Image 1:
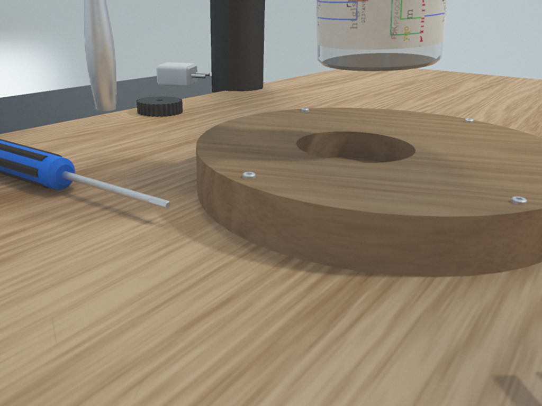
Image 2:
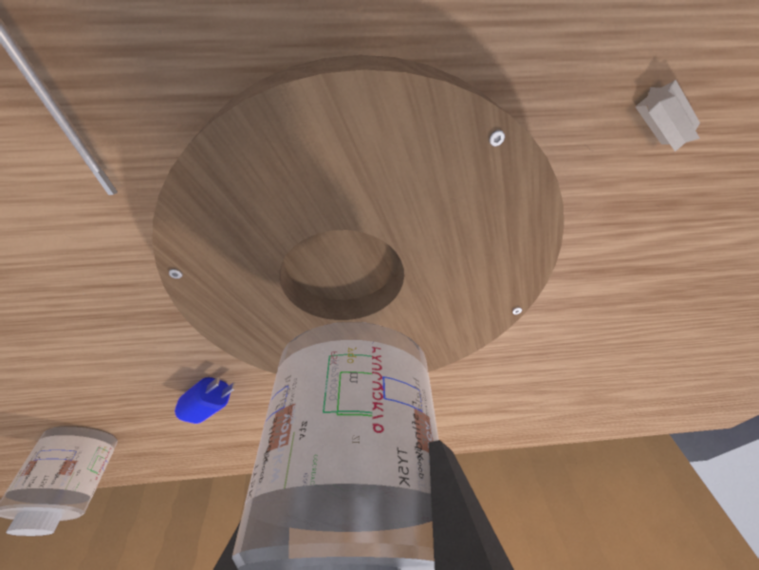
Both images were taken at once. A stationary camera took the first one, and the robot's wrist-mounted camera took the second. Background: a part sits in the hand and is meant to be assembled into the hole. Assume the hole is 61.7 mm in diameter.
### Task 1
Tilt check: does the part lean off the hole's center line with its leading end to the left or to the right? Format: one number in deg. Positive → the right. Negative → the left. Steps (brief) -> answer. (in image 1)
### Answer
Leading end at [378, 61]
20 mm back along its center line: [379, 17]
If it were straight, that would be at [382, 17]
The difference has a component of 2.6 px to the left
At about 2.14 px/mm, that's 2.6 / 2.14 = 1.2 mm
Its back end leans asin(1.2 / 20) = 3° that way, so its leading end points to the right
Final answer: 3
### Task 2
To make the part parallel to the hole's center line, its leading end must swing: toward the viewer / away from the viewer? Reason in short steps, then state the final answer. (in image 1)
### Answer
If it were straight, the part would be seen about 84° from end-on
It's seen about 81° from end-on
Its back end leans 84 - 81 = 3° toward the viewer, so its leading end points away from the viewer
Final answer: Toward
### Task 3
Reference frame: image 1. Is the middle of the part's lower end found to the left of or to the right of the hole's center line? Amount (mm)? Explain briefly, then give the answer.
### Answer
Leading end at [378, 61], hole at [354, 145]
Gap along the axis ≈ 43.1 mm
Pushed straight in, it lands at [370, 146]
Its miss has a component of 15.2 px to the right
Scale that way ≈ 1.94 px/mm
Offset = 15.2 / 1.94 = 7.8 mm
Final answer: 7.8 mm right
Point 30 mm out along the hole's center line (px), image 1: [359, 87]
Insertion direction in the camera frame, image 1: [-0.02, 0.93, 0.37]
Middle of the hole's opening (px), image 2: [343, 281]
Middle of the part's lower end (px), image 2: [354, 364]
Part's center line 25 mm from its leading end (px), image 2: [351, 425]
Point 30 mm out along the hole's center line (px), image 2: [344, 329]
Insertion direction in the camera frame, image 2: [-0.08, -0.70, 0.71]
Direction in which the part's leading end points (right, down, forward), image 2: [-0.01, -0.68, 0.73]
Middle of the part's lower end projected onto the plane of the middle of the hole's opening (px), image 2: [350, 290]
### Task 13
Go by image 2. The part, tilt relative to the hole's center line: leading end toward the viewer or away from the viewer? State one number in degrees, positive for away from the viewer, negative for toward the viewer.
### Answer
2
